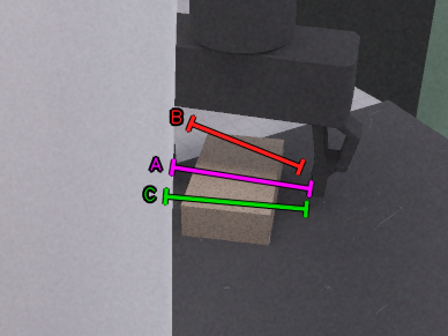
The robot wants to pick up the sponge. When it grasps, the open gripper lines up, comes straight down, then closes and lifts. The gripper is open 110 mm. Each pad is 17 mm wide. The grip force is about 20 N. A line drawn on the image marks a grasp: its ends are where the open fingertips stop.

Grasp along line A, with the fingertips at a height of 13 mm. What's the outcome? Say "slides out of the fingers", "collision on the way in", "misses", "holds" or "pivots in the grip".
holds
